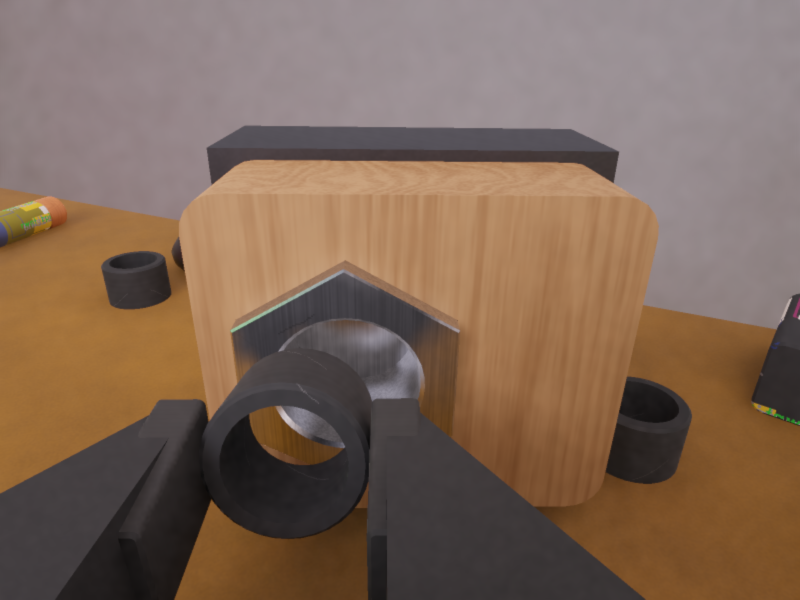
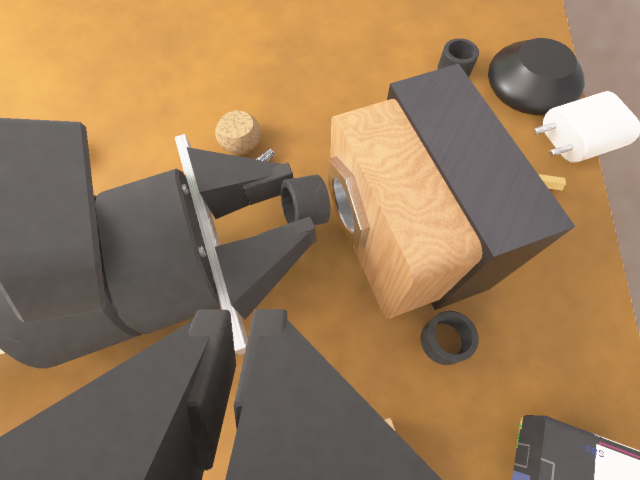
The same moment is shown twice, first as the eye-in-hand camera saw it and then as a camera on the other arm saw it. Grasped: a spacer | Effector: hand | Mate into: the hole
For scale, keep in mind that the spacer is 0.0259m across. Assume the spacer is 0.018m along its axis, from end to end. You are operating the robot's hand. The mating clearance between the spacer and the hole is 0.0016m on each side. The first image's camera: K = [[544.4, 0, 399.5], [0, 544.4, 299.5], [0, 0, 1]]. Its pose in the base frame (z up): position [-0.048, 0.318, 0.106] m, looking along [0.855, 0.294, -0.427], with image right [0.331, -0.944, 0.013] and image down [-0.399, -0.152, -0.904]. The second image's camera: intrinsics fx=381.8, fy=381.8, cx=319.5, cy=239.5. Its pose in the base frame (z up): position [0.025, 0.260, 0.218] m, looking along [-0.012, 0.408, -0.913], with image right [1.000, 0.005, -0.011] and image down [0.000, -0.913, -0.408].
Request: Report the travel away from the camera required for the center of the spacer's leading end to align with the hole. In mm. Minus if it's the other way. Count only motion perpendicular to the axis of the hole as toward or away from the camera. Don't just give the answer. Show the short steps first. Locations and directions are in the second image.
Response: The second image: leading end at [320, 199], hole at [342, 205]
The first image: leading end at [302, 416], hole at [347, 387]
Let g be the gap along the axis, d the offset away from the second image's camera, and s the offset downward in the second image
s ≈ -6.7 mm
In the second image it looks 10.2 mm out along the axis: 0.98 g + 0.22 d = 10.2
In the first image it looks 6.0 mm out along the axis: 0.57 g + 0.77 d + 0.29 s = 6.0
Solving: g = 9.7 mm, d = 3.1 mm
So: -3.1
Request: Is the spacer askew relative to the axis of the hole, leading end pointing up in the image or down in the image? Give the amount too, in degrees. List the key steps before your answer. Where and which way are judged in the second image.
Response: Leading end at [320, 199]
10 mm back along its center line: [302, 202]
If it were straight, that would be at [302, 205]
The difference has a component of 2.2 px up in the image
At about 1.94 px/mm, that's 2.2 / 1.94 = 1.1 mm
Its rear end leans asin(1.1 / 10) = 6° that way, so its leading end points down in the image
So: Down, 6°
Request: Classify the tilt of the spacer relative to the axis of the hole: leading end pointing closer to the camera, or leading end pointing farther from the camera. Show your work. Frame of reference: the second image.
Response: If it were straight, the spacer would be seen about 80° from end-on
It's seen about 69° from end-on
Its rear end leans 80 - 69 = 11° closer to the camera, so its leading end points farther from the camera
So: Farther
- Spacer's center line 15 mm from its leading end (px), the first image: [287, 457]
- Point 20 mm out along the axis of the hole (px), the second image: [306, 217]
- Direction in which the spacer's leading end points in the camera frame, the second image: [0.92, -0.21, 0.33]
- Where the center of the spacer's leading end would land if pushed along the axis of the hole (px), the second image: [337, 193]
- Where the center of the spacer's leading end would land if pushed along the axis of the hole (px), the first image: [309, 386]
